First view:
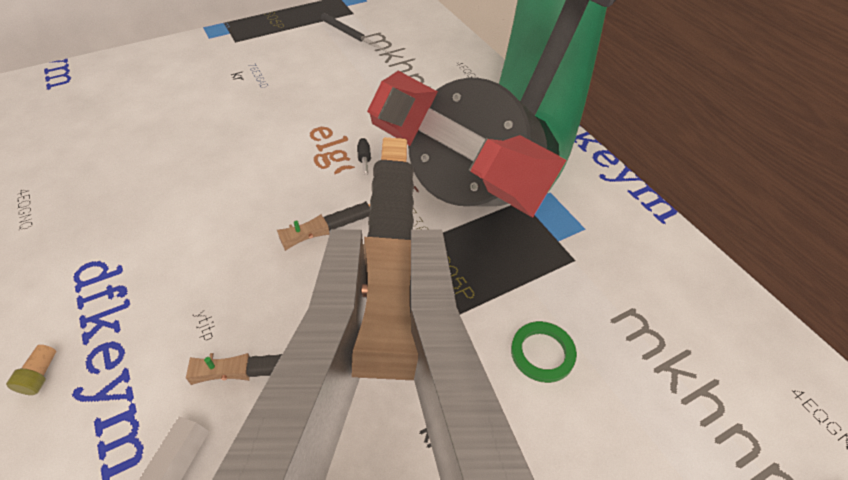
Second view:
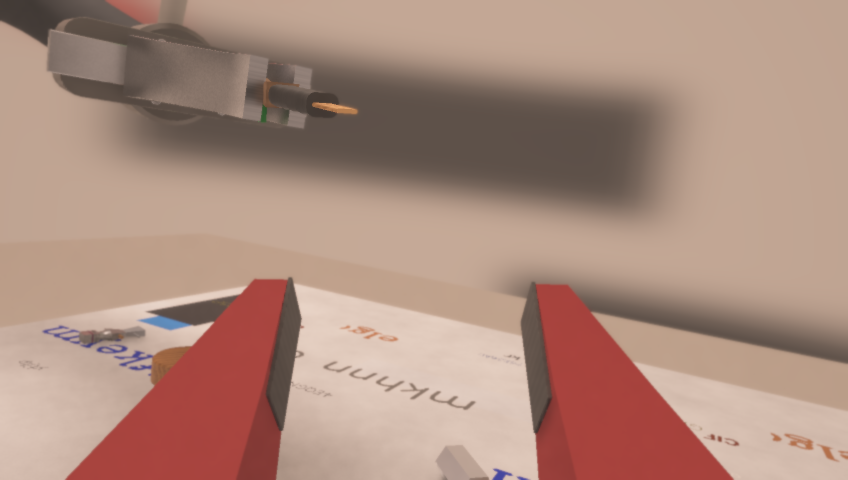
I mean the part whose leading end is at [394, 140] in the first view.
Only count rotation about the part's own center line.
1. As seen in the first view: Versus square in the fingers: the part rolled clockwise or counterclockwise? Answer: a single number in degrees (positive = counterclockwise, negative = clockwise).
-6

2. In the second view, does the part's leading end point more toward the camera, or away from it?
toward
